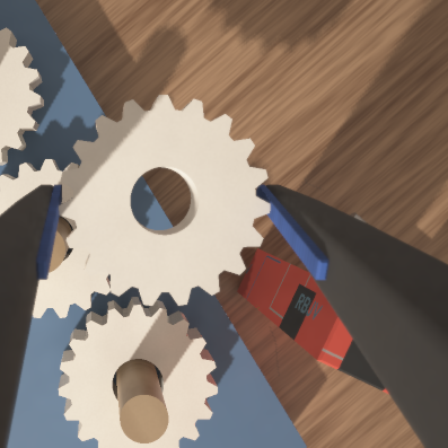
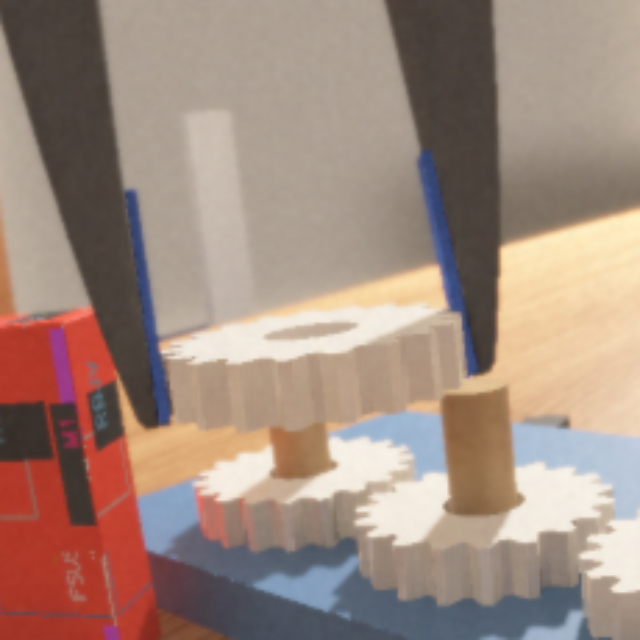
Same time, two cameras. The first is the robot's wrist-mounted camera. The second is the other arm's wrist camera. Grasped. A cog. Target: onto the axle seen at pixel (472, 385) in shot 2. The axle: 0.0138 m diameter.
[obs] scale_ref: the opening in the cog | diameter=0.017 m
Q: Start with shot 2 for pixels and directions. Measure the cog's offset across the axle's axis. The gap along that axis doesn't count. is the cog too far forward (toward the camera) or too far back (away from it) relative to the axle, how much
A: too far forward, 22 mm
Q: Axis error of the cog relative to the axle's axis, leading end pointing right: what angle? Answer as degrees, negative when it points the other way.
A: 0
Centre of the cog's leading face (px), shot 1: (159, 198)
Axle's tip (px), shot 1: (40, 249)
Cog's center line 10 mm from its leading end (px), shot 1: (163, 200)
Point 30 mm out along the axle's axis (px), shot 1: (25, 269)
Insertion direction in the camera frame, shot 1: [0.00, 0.00, 1.00]
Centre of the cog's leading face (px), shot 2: (318, 392)
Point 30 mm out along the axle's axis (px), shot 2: (456, 232)
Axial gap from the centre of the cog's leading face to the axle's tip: 7 mm
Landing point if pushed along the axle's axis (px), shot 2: (323, 429)
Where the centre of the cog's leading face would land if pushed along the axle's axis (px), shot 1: (156, 197)
